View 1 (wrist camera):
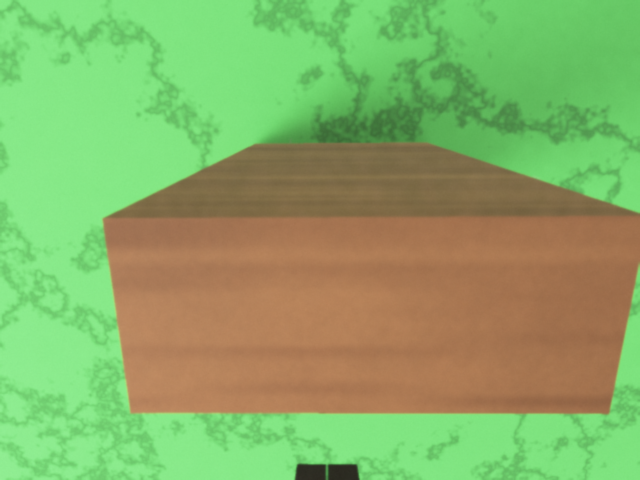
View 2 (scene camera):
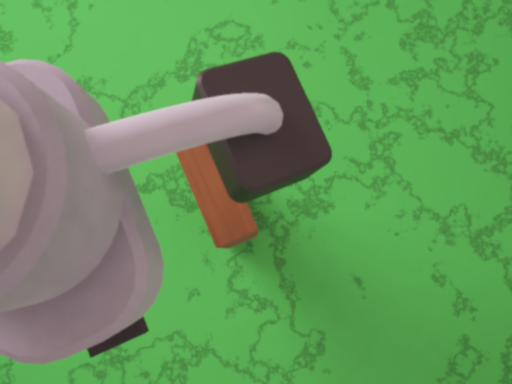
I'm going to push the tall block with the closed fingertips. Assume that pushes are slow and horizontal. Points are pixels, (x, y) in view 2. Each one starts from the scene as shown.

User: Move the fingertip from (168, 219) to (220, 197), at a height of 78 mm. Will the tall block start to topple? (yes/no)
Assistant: yes

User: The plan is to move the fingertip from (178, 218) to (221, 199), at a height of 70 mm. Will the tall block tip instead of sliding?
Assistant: Yes
